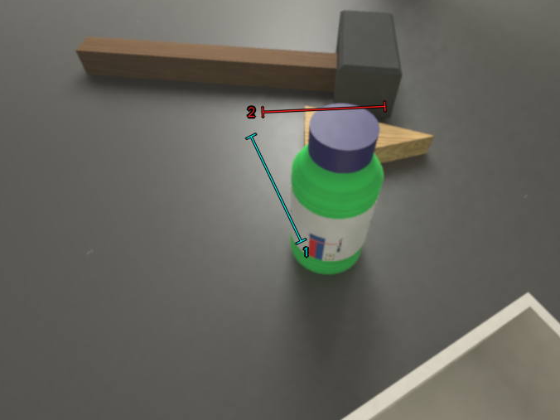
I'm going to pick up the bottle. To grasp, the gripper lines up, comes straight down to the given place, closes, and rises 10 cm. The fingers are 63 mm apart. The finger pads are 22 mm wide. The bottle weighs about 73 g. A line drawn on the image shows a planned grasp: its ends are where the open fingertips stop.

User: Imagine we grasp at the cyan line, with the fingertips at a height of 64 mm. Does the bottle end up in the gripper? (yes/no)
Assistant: no
